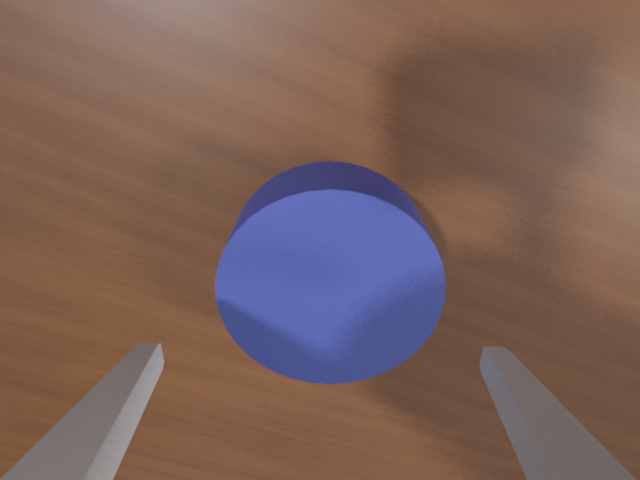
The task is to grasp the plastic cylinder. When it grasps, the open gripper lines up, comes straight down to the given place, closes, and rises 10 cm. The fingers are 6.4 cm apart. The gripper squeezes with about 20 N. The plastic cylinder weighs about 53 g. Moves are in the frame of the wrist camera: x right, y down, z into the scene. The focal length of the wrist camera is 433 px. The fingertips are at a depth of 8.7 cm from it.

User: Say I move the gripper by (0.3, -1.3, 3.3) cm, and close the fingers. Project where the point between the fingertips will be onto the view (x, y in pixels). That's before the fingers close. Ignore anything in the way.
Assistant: (331, 274)

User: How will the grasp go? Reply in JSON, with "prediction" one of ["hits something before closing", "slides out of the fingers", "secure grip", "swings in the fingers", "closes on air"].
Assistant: {"prediction": "secure grip"}

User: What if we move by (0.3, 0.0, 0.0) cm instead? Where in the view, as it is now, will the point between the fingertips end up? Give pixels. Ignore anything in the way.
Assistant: (335, 354)

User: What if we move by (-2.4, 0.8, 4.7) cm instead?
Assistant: (243, 341)

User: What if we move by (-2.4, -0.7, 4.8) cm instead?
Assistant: (245, 291)

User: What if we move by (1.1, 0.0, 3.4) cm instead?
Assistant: (360, 322)

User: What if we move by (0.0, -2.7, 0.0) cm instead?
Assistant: (321, 218)

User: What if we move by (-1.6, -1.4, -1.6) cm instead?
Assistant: (223, 294)
